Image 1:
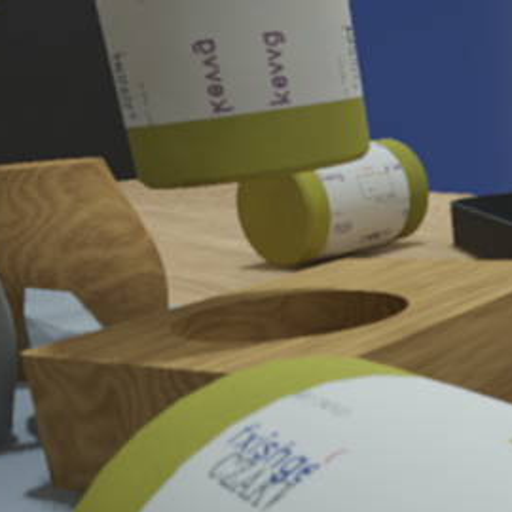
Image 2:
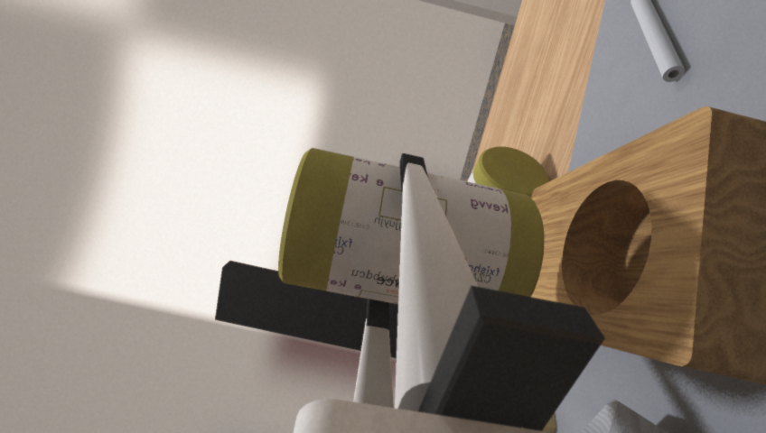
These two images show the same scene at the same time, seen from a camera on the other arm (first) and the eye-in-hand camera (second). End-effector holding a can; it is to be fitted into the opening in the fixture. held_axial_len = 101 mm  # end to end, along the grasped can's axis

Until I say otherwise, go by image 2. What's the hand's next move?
Swing the can's tail end 3° away from the camera, pivoting on its leading end. Move the can 14.2 mm up in the image and 6.9 mm towards the camera. Then guide it straight in.
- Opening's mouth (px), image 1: (291, 313)
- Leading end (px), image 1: (258, 171)
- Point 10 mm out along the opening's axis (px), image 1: (286, 275)
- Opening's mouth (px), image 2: (599, 246)
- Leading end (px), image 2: (511, 258)
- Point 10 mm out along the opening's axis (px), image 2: (578, 241)
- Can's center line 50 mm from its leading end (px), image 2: (407, 237)
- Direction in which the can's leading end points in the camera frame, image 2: [0.97, 0.20, 0.10]
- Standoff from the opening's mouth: 35.2 mm
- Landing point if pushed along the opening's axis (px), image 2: (583, 274)
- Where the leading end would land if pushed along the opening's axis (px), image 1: (277, 304)
